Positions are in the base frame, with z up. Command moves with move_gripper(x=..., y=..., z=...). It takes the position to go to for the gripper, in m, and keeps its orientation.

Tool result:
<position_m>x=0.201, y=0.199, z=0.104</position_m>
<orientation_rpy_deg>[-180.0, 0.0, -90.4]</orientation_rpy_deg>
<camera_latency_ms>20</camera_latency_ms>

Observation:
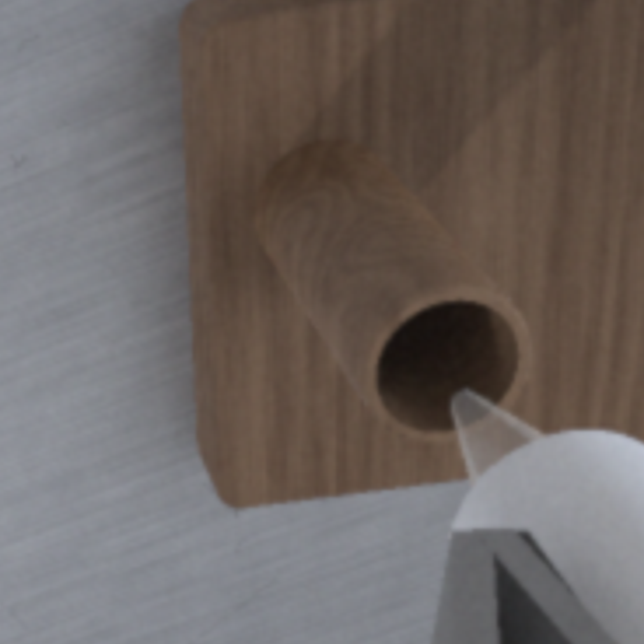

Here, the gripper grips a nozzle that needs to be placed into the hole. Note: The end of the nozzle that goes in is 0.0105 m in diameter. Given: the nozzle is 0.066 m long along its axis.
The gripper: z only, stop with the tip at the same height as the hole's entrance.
move_gripper(x=0.201, y=0.199, z=0.096)
